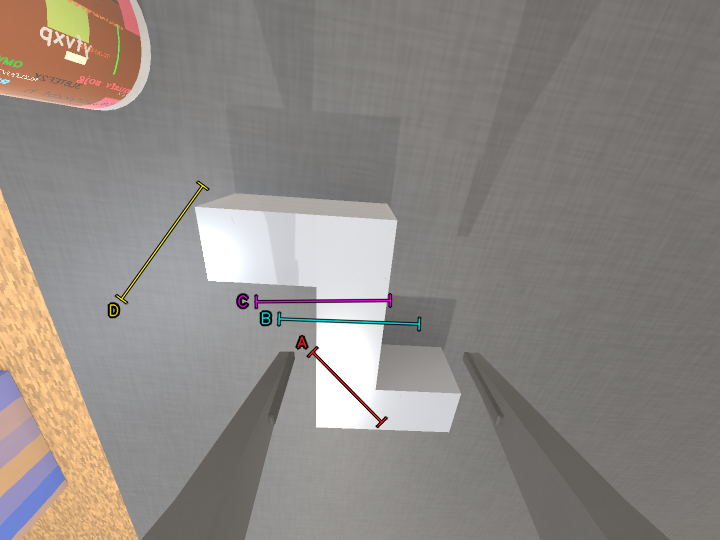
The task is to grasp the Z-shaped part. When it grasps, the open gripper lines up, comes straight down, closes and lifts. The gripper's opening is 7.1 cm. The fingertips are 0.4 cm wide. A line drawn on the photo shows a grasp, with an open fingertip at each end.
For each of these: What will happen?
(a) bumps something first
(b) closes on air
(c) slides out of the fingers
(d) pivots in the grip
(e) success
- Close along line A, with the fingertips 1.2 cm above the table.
c
